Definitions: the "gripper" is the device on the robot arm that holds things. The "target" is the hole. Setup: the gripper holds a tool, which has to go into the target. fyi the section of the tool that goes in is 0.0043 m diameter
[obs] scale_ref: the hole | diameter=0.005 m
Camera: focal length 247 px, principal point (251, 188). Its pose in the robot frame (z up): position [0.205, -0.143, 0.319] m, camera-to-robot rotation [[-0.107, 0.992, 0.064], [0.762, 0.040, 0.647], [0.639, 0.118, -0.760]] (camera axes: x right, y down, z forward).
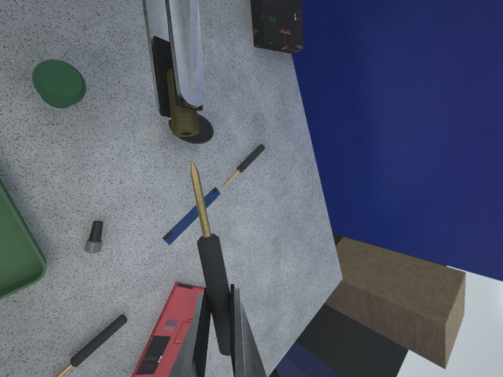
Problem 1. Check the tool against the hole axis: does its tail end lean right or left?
Right
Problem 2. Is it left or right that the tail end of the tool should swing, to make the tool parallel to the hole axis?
Left
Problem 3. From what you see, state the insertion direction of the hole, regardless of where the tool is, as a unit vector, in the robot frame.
[-0.97, -0.10, -0.21]
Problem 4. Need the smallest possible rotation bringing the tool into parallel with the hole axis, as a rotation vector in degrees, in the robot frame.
[2, -3, -8]
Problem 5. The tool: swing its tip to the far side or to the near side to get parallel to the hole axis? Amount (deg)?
7° to the far side
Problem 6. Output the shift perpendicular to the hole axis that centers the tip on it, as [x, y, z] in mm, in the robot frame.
[0.2, -1.4, -0.4]
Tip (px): (191, 160)
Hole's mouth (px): (186, 133)
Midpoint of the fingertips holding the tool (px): (220, 295)
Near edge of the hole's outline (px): (185, 132)
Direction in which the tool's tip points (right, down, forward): [-0.18, -0.98, -0.10]
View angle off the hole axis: 75°
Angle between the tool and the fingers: 79°
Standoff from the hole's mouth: 1.33 cm
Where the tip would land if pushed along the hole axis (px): (189, 133)
